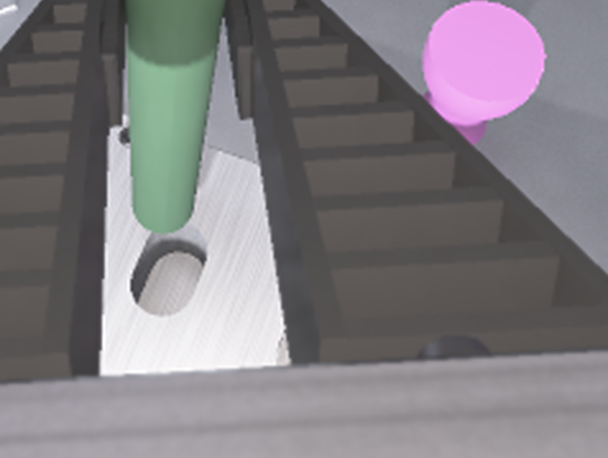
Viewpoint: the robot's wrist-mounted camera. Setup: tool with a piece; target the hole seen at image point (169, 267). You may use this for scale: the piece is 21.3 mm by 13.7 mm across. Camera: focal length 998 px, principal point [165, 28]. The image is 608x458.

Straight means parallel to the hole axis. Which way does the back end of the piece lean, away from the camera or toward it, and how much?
Toward the camera, 2 degrees.
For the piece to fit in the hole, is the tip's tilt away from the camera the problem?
Yes
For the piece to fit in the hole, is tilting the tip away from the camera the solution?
No
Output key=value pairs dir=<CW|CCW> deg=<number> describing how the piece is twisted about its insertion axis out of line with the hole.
dir=CCW deg=25
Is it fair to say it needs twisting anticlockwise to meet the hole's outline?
No
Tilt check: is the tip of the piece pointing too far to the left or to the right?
left
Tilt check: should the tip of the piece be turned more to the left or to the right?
right
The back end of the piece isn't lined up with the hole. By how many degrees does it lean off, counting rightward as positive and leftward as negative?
+3°
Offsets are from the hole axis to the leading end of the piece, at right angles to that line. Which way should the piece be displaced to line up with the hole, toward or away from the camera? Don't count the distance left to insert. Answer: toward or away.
toward
